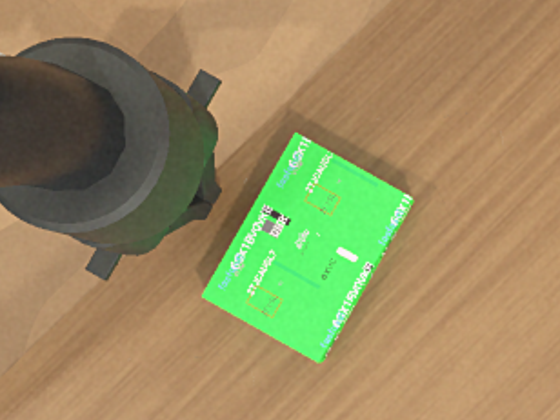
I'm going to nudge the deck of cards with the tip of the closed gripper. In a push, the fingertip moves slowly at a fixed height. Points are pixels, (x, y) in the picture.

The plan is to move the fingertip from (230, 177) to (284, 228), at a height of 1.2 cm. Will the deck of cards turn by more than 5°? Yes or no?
No
